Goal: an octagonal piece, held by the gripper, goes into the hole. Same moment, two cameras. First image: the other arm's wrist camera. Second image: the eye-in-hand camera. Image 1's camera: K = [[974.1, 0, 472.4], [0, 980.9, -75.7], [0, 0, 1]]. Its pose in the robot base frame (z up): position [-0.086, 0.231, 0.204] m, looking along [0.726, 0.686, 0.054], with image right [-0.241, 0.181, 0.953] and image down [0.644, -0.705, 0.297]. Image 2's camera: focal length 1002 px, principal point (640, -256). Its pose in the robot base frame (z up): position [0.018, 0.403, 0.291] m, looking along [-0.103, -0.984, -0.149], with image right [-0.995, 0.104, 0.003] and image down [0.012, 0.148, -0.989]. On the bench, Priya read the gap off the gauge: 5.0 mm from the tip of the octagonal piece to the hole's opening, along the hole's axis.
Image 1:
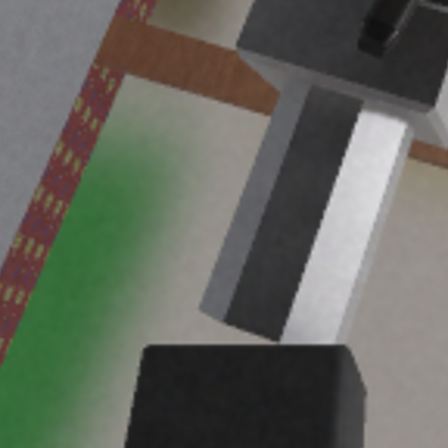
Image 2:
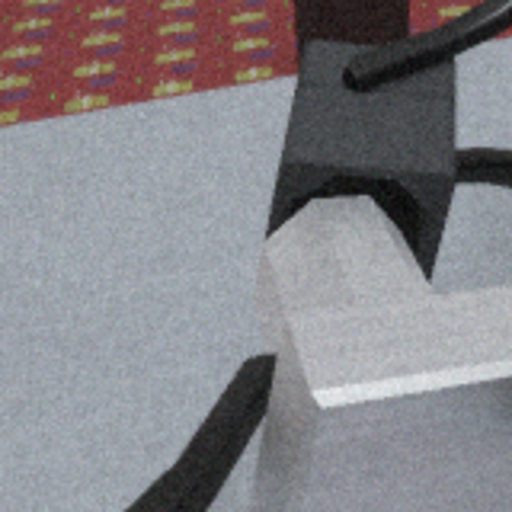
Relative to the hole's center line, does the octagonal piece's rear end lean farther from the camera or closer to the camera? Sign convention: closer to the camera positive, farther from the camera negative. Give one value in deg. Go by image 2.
17

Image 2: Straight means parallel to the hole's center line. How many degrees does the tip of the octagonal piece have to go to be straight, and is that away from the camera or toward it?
17°, toward the camera

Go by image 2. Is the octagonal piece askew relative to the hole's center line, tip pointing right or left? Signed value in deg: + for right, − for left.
-17

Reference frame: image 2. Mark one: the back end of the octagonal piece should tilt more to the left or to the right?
left

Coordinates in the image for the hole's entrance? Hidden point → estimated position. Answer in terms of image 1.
(262, 368)

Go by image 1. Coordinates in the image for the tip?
(270, 333)

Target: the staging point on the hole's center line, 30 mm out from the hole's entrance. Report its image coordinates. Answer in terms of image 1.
(290, 141)

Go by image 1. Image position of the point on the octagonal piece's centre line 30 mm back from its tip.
(349, 110)

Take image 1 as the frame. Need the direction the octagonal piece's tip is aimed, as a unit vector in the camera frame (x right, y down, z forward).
[-0.30, 0.89, -0.34]

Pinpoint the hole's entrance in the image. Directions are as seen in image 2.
(356, 234)

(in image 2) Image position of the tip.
(328, 263)

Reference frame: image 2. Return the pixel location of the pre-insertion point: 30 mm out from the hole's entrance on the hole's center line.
(333, 447)

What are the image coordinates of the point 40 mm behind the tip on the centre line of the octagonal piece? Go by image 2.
(417, 481)

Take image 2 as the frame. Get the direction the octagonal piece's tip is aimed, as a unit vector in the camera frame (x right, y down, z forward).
[-0.49, -0.09, 0.87]

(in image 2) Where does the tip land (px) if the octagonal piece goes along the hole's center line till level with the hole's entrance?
(332, 234)

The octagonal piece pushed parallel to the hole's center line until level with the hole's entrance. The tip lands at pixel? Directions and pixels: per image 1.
(265, 374)

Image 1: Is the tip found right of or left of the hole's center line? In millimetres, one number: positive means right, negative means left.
0.4

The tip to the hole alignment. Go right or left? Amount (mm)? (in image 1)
Left, 0.4 mm
